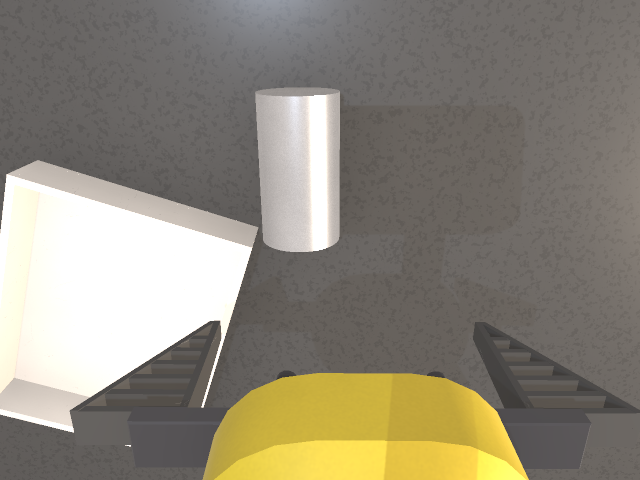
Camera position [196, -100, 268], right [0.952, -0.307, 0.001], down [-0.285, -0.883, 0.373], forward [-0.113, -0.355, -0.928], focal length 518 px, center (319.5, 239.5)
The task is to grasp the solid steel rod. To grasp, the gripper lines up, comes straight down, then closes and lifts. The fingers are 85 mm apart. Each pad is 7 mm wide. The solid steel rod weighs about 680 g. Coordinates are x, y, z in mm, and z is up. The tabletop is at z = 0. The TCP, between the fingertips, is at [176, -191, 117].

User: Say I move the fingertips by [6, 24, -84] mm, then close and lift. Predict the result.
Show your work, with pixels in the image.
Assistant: Open fingertips: [245, 187] and [427, 188]
Their height above the table: 33 mm
Way in: clear.
The fingers overlap it by 6 mm from their tips.
They meet a corner or a slope.
That's too steep for friction to hold.
Answer: It slips out as the fingers close.

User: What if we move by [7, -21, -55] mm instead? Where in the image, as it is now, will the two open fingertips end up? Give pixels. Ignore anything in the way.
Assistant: [275, 298] and [465, 299]

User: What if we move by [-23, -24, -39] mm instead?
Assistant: [207, 340] and [406, 341]

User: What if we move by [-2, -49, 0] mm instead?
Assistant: [265, 440] and [494, 441]

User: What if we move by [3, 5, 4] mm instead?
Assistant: [220, 320] and [483, 321]
